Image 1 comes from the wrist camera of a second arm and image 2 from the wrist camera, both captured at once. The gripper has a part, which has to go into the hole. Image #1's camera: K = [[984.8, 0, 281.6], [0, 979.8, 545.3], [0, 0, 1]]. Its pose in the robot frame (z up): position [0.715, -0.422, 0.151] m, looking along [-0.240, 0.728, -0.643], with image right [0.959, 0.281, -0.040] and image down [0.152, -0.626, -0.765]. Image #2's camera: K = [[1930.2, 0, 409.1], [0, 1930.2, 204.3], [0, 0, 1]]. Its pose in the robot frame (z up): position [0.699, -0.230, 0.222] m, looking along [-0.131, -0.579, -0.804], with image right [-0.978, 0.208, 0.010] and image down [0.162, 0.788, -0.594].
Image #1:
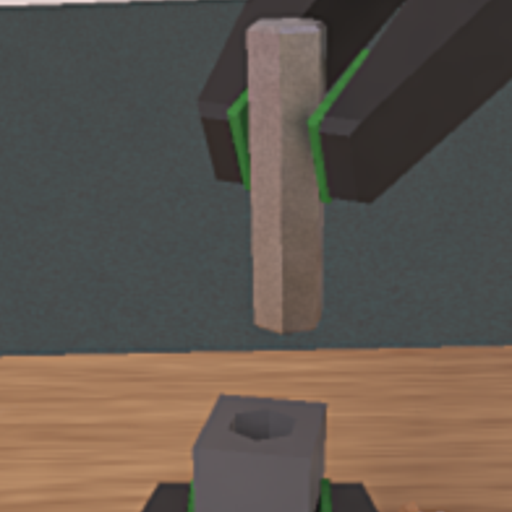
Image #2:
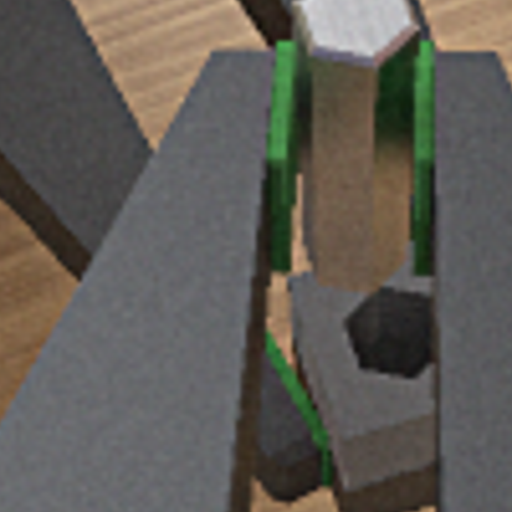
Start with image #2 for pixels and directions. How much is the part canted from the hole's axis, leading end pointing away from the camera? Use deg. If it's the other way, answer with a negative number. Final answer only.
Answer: -1

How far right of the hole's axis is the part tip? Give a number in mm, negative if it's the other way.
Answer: -4

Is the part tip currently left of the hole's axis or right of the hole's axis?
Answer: left

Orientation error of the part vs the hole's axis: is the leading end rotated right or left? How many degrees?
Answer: left, 1°
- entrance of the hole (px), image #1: (262, 424)
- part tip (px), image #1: (288, 322)
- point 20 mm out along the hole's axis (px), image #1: (262, 274)
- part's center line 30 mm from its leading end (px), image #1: (287, 48)
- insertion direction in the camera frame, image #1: [-0.01, 0.83, 0.55]
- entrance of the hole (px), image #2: (396, 331)
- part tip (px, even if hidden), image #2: (354, 252)
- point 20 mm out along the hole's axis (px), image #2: (400, 220)
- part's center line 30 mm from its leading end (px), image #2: (355, 33)
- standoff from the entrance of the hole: 15 mm
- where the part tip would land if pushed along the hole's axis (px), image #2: (355, 331)
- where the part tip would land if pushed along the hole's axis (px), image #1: (286, 430)

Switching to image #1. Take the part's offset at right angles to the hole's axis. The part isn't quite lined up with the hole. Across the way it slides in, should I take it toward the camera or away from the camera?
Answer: away

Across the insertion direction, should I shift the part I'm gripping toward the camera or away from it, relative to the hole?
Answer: I should shift it away from the camera.
